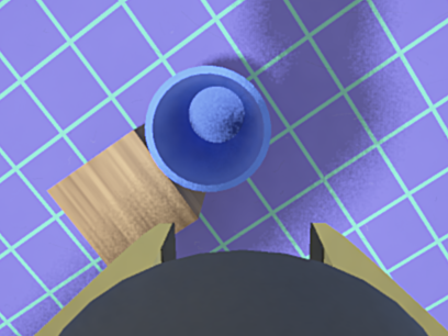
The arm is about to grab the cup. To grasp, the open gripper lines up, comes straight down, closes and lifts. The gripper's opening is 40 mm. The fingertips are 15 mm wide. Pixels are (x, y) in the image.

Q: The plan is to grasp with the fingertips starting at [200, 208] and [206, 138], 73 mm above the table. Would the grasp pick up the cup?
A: Yes
